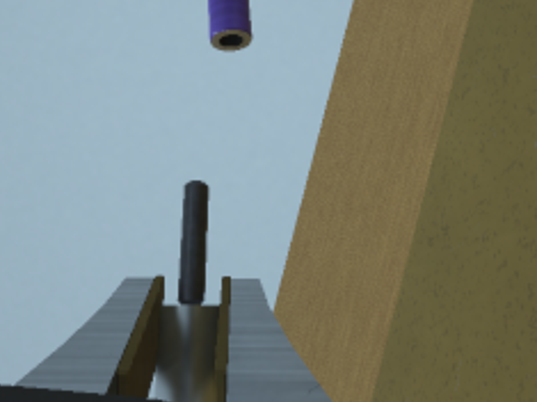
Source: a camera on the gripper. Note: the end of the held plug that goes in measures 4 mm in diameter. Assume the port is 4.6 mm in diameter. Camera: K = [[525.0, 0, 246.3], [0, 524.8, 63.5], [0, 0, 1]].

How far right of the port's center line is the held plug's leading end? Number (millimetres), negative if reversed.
-7
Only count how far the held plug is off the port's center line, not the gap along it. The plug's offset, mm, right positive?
-7 mm
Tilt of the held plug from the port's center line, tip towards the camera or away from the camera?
Towards
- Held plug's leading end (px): (196, 182)
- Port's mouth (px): (231, 40)
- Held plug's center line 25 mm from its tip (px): (188, 360)
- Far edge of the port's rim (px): (231, 47)
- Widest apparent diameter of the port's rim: 25 px
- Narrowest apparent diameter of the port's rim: 13 px
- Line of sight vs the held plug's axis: 77°
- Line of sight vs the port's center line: 59°
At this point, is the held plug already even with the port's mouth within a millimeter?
No
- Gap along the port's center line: 26 mm
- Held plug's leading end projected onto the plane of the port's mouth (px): (193, 45)
